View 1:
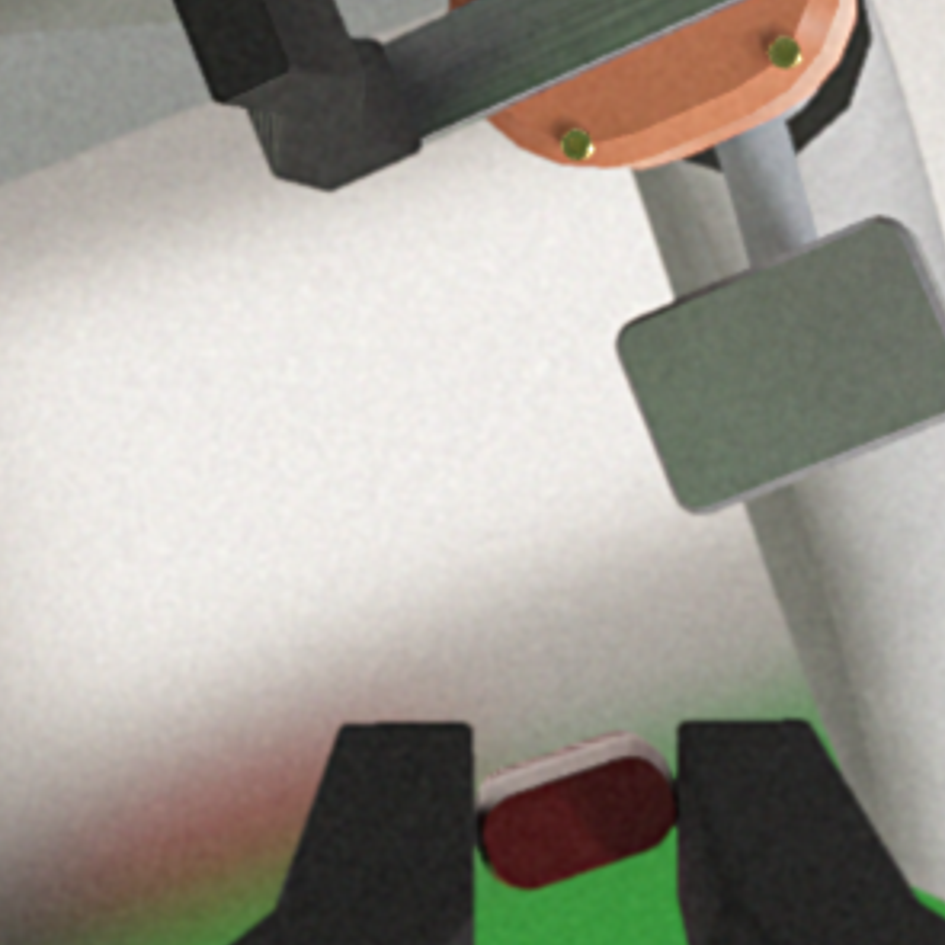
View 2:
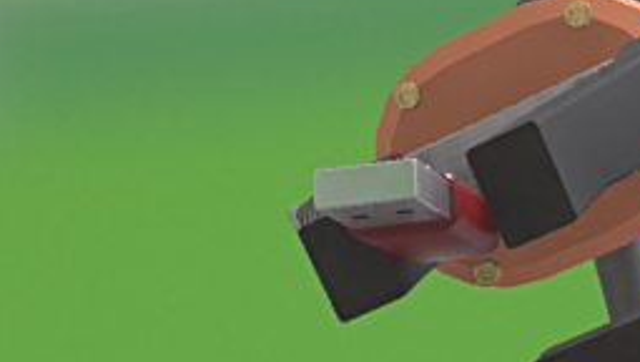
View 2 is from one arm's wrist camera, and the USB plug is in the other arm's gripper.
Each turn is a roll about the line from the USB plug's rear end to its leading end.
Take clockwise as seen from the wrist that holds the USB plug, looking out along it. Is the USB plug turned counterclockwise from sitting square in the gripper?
Yes
